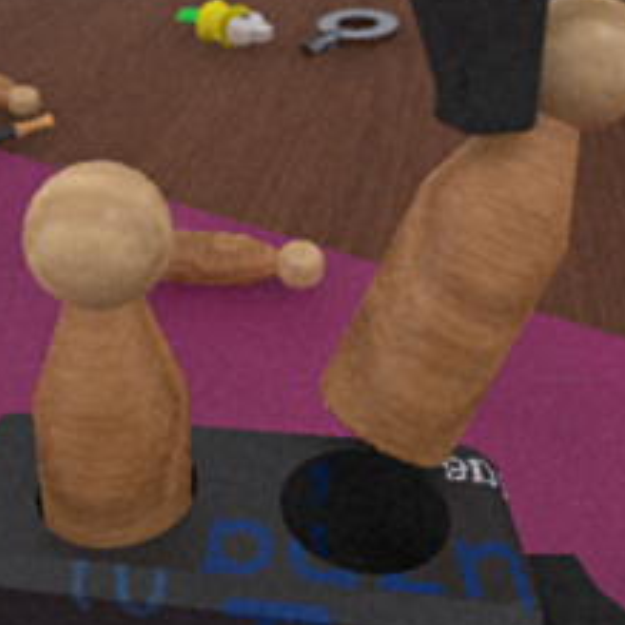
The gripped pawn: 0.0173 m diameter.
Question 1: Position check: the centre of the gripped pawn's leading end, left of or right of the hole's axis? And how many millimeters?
2 mm right

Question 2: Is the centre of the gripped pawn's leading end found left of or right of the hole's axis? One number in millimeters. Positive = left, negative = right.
-2

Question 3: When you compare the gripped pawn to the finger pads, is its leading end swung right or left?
left

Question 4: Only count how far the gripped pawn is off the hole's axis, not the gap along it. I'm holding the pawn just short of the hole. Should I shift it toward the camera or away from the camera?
I should shift it toward the camera.

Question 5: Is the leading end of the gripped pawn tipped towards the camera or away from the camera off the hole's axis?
towards

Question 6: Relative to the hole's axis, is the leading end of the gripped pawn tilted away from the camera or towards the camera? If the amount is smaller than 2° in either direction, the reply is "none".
towards

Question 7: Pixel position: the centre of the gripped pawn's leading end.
(380, 420)

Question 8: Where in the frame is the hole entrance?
(363, 505)

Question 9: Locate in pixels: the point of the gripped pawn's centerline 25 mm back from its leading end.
(477, 242)

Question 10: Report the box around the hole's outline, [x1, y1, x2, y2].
[279, 449, 450, 575]

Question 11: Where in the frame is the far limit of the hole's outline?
(366, 451)

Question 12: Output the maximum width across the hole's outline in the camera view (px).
174

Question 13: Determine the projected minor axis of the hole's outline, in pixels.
121

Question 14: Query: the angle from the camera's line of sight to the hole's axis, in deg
48

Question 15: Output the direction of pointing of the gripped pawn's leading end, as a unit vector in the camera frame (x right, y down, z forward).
[-0.41, 0.89, 0.17]

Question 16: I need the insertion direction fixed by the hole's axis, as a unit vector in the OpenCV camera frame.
[0.02, 0.96, 0.29]

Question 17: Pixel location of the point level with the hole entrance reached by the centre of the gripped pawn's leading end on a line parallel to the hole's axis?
(379, 446)

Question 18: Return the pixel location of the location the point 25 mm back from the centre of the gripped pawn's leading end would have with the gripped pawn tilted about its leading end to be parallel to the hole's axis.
(390, 231)

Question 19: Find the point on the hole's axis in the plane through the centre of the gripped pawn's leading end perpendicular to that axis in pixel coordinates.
(364, 477)
